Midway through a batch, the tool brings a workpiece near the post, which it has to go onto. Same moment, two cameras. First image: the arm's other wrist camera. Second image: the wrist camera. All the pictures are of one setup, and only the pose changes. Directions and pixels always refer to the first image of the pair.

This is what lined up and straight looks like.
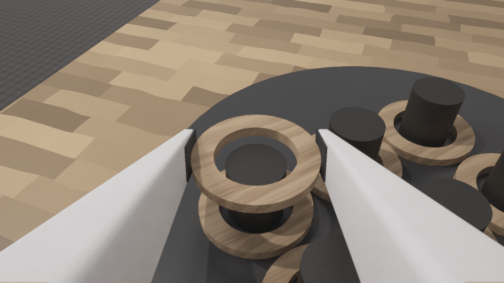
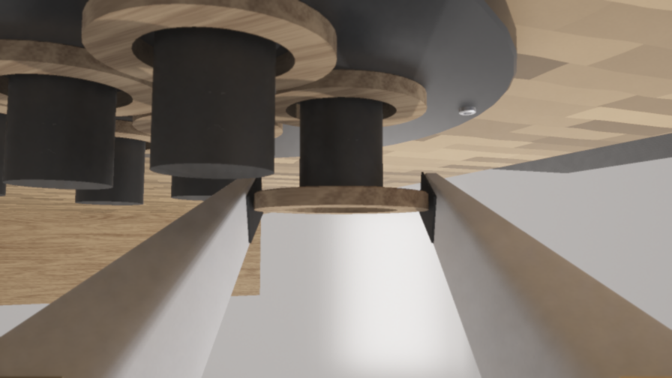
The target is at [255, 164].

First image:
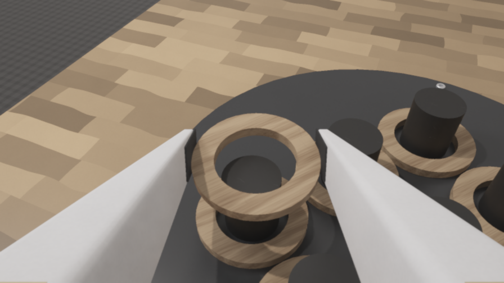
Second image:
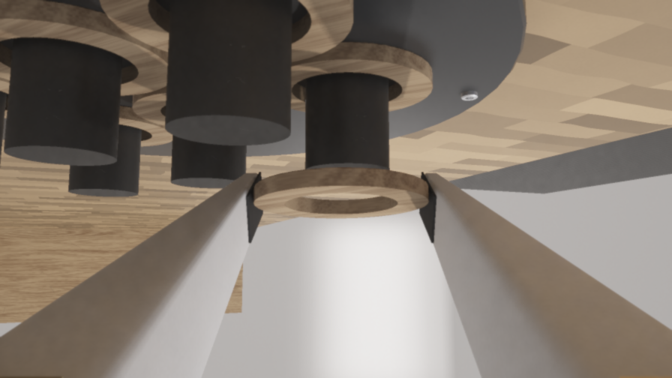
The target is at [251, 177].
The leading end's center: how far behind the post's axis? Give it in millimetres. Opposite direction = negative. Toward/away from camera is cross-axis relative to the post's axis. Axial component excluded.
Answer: 1.5

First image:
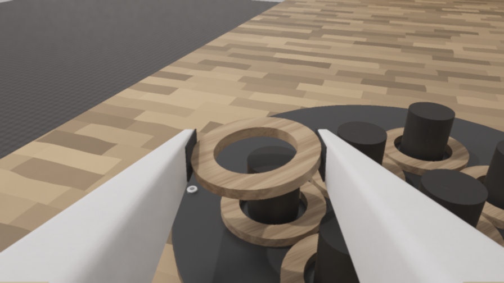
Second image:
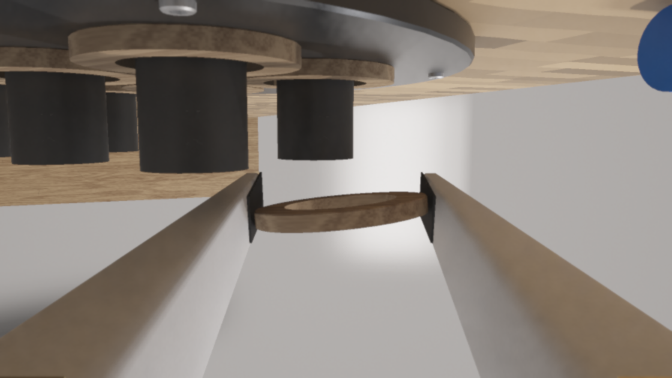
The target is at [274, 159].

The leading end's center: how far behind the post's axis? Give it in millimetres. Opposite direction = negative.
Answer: -16.9

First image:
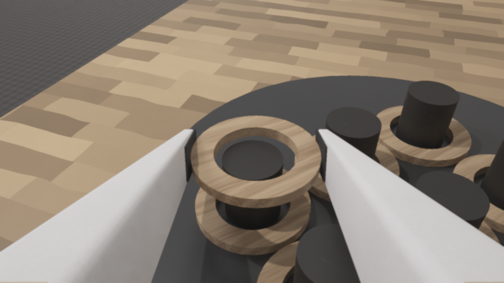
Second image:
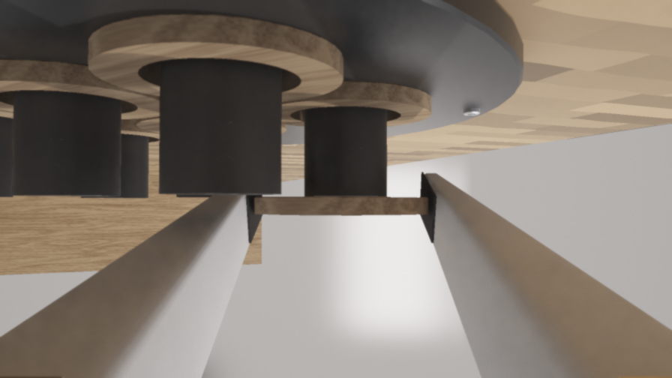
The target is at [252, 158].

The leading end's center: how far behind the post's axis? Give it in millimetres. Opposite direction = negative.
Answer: -1.6

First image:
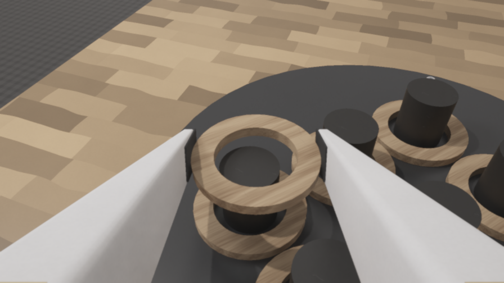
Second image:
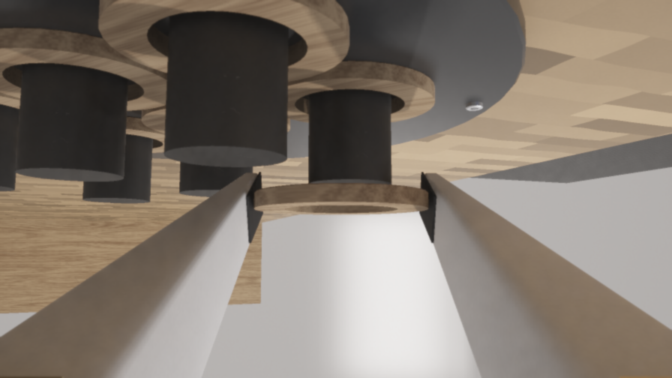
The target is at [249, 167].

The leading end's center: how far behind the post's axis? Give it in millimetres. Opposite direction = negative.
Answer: -0.5
